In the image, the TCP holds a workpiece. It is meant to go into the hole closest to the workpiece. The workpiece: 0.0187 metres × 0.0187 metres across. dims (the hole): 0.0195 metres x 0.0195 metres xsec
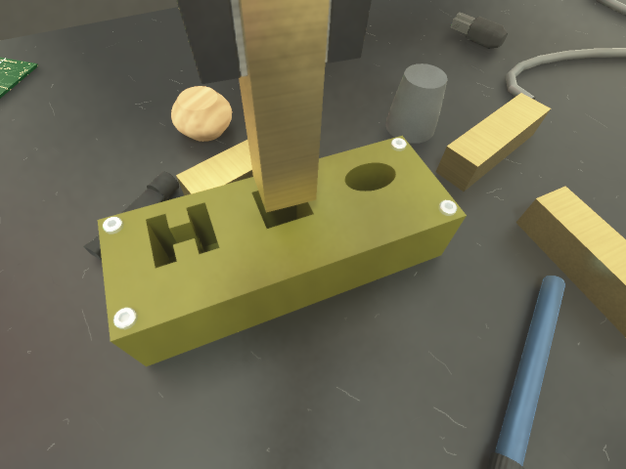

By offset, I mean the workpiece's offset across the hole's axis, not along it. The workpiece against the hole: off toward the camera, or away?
toward the camera

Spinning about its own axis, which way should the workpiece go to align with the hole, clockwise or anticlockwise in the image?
It should go anticlockwise.

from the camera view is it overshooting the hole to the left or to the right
to the right

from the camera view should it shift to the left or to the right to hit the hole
to the left

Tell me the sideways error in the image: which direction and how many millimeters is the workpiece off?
Right, 1.0 mm
